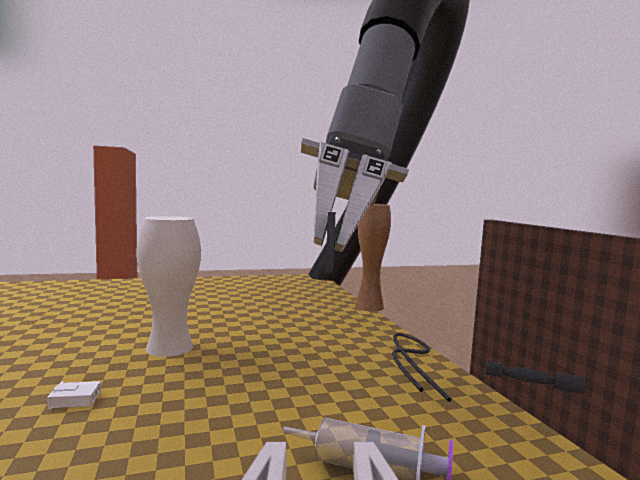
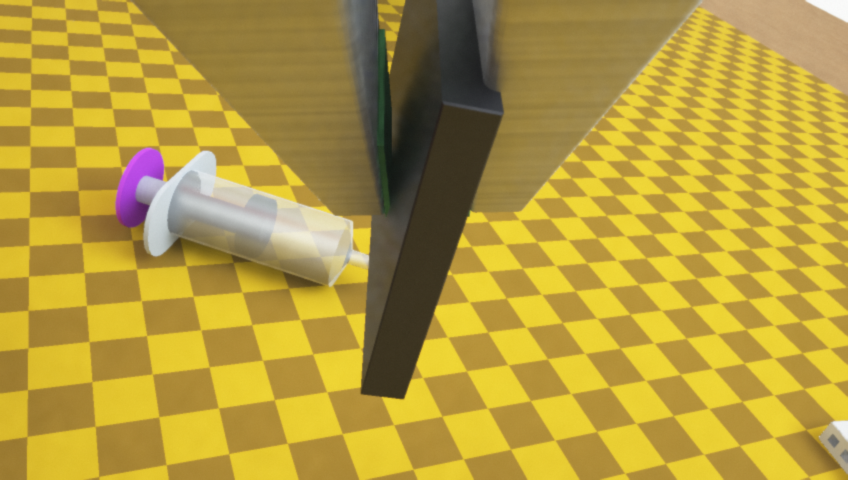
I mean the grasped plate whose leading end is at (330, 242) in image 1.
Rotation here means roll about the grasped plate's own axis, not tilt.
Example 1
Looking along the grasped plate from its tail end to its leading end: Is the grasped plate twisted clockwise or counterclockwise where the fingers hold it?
Clockwise
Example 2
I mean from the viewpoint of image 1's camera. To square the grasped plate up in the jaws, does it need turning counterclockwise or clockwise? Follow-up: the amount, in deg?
Clockwise, 14°
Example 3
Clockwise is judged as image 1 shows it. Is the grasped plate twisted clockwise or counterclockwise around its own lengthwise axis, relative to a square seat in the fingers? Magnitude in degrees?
Counterclockwise, 14°
